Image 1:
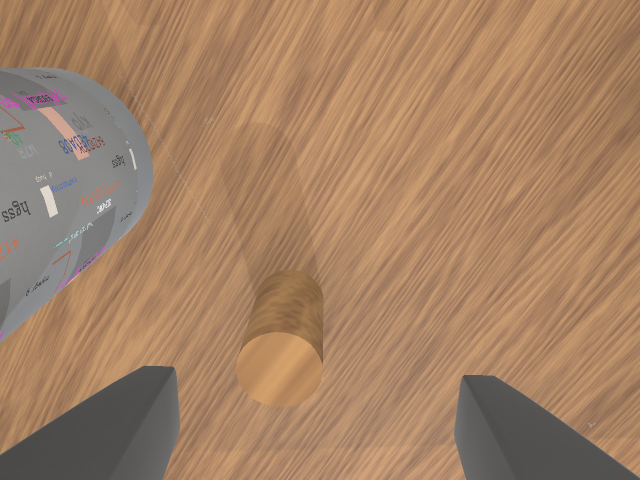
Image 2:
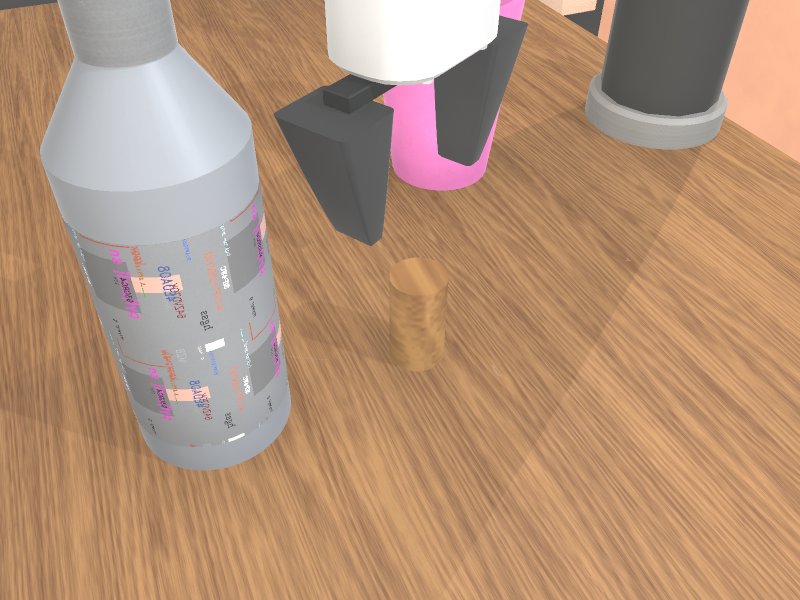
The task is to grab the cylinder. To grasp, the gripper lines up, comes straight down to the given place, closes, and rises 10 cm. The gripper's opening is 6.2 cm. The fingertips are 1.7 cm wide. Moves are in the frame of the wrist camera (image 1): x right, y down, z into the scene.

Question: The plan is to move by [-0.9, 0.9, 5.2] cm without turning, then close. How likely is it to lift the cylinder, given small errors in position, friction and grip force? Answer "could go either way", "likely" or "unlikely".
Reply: could go either way

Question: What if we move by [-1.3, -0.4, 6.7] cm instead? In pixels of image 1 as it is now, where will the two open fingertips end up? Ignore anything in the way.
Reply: [194, 327] and [370, 332]

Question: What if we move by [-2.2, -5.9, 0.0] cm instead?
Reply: [77, 134] and [356, 142]

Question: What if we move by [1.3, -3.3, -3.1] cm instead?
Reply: [206, 250] and [590, 261]

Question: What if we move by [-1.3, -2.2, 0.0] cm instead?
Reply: [118, 298] and [396, 305]

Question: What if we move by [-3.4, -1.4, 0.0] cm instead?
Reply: [27, 333] and [306, 340]

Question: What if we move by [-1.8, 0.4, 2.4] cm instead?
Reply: [135, 384] and [365, 390]

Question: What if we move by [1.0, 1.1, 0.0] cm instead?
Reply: [221, 445] and [500, 453]
